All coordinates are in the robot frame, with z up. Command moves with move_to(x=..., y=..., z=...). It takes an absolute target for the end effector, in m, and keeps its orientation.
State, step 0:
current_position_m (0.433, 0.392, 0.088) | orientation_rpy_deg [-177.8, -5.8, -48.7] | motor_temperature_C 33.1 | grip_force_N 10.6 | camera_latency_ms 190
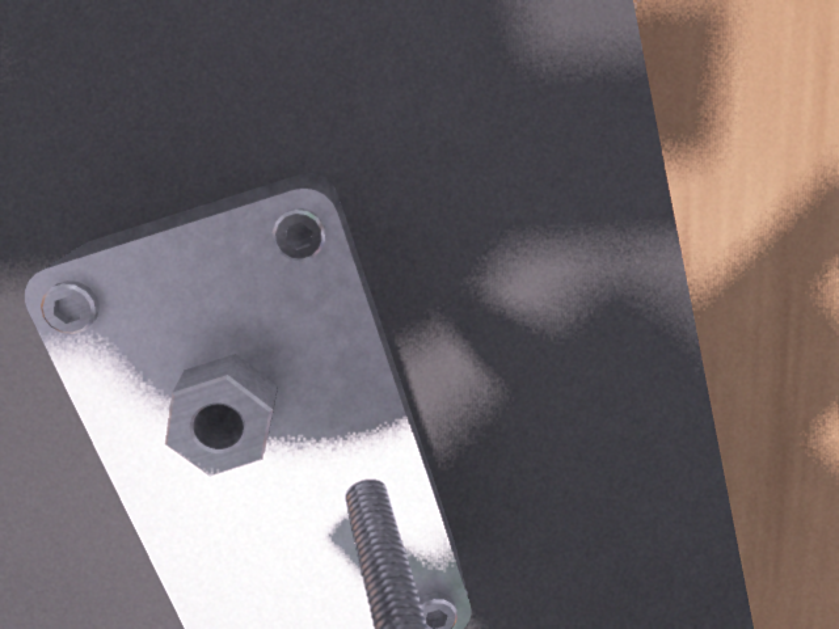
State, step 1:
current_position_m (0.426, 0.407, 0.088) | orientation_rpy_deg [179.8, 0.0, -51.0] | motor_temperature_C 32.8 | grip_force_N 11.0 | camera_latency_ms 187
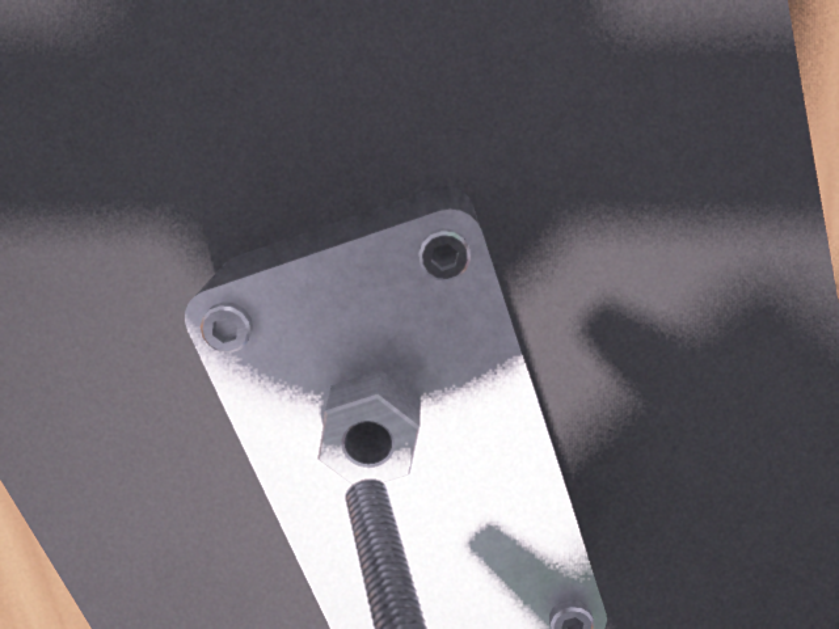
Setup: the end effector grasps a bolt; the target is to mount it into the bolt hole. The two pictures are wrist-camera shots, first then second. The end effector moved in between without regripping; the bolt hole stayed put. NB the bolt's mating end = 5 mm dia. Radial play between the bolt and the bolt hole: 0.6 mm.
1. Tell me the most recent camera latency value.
187 ms
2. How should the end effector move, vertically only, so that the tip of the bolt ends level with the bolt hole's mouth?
move_to(x=0.426, y=0.407, z=0.072)
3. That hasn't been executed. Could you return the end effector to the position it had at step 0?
move_to(x=0.433, y=0.392, z=0.088)
